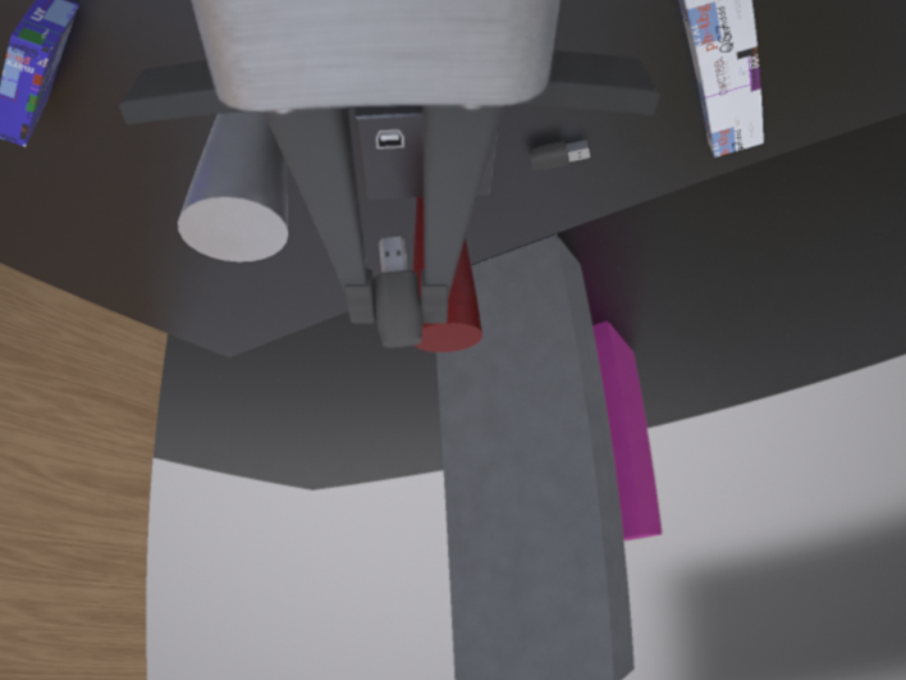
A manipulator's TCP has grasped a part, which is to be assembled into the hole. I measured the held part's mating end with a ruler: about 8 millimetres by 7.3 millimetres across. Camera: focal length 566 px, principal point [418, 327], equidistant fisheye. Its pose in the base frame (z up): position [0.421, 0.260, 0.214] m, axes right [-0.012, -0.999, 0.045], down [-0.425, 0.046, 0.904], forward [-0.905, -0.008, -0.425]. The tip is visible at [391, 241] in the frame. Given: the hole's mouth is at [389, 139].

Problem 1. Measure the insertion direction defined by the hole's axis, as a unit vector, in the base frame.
[0.00, 0.00, -1.00]
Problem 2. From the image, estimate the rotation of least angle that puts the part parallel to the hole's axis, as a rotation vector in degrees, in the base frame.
[-4, 9, 0]
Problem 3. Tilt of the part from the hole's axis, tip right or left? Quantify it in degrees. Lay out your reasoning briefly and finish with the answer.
Tip at [391, 241]
30 mm back along its center line: [401, 333]
If it were straight, that would be at [394, 328]
The difference has a component of 7.3 px right
At about 3.42 px/mm, that's 7.3 / 3.42 = 2.1 mm
Its tail end leans asin(2.1 / 30) = 4° that way, so its tip points left
Final answer: 4° left
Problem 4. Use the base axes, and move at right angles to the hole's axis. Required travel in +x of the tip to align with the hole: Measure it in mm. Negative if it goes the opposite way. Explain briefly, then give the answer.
Move right ≈ 0.1 mm, along [-0.04, -1.00, 0.00]
Move away from the camera ≈ -0.1 mm, along [-1.00, 0.04, 0.00]
x: 0.1 × -0.04 + -0.1 × -1.0 = 0.1 mm
Final answer: 0.1
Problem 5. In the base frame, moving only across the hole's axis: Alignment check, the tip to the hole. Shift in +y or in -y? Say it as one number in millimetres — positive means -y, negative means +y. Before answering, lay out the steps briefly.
Move right ≈ 0.1 mm, along [-0.04, -1.00, 0.00]
Move away from the camera ≈ -0.1 mm, along [-1.00, 0.04, 0.00]
y: 0.1 × -1.0 + -0.1 × 0.04 = -0.1 mm
Final answer: 0.1
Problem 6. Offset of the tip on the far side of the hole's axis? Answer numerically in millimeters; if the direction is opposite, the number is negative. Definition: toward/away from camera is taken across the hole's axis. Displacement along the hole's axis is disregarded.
0.1
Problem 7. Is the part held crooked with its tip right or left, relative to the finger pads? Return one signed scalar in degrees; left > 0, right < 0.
7
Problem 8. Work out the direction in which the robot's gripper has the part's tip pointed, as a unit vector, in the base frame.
[0.16, 0.06, -0.98]
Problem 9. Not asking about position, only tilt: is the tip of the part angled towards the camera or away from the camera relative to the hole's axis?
Towards
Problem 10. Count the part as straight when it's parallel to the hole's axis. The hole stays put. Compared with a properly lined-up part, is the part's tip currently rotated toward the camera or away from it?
The tip is rotated 9° toward the camera.
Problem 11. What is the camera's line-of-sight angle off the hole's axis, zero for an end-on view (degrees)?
46
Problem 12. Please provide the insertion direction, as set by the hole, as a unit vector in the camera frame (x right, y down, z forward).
[-0.04, -0.90, 0.42]
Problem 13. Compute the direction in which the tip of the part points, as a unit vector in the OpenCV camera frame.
[-0.11, -0.96, 0.27]
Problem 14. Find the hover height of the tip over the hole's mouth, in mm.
44.6
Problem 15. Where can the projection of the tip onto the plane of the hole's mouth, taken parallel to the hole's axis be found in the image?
[389, 139]
